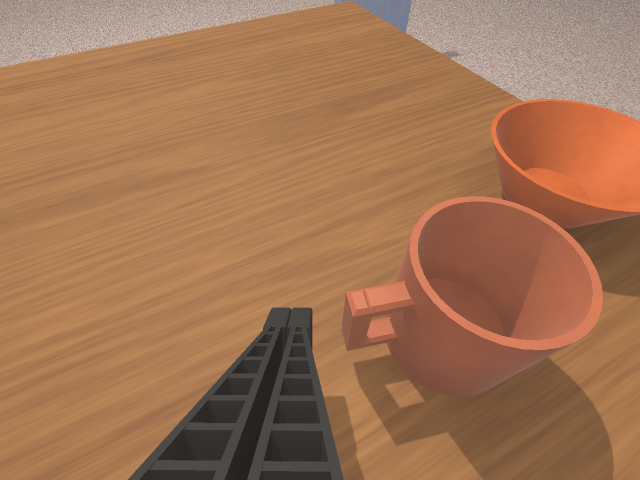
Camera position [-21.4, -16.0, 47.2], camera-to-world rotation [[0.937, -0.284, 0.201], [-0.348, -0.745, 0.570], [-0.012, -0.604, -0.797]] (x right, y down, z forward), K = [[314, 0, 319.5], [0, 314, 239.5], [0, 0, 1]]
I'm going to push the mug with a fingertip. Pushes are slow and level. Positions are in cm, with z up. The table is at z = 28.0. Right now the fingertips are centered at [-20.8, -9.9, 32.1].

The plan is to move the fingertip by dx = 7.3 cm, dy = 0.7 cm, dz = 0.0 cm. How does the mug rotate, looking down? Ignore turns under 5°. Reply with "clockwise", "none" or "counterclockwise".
clockwise

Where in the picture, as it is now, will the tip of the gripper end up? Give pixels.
[413, 271]

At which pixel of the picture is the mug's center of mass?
[452, 308]

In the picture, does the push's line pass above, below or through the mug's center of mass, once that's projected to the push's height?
Above it

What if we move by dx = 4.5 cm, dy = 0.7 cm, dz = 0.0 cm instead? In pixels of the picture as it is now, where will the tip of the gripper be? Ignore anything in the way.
[367, 287]

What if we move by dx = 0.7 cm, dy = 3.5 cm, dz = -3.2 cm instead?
[290, 293]
